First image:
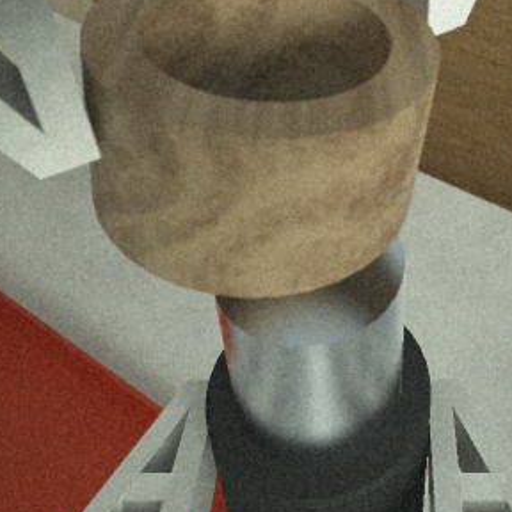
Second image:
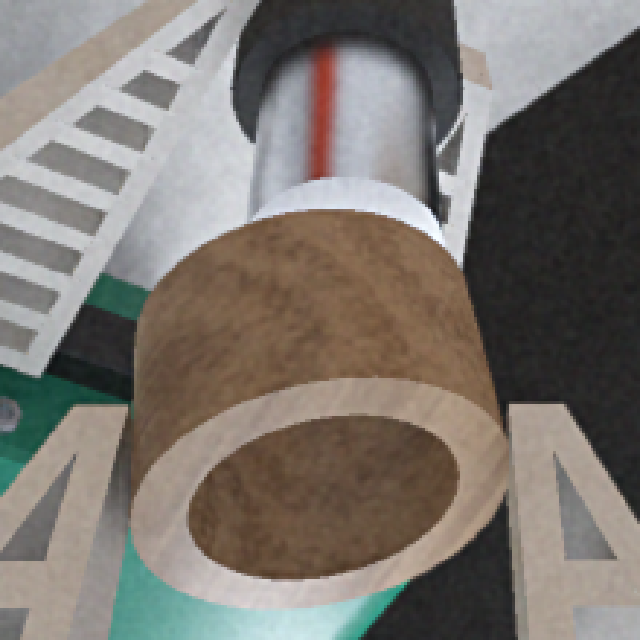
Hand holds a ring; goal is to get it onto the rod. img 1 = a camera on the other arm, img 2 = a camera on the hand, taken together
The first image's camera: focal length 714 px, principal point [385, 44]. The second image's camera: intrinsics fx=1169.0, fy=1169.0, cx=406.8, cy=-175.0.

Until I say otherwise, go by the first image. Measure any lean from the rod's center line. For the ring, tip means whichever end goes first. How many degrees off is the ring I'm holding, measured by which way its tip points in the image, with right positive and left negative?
-8°
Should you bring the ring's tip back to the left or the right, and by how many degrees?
The right, 8°
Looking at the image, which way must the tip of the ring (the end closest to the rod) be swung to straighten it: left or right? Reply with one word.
right
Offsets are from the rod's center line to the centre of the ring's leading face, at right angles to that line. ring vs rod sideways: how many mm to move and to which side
4.5 mm, right
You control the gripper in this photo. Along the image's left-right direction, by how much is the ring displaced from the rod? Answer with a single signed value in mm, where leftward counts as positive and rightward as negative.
+4.5 mm
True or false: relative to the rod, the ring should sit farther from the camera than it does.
False
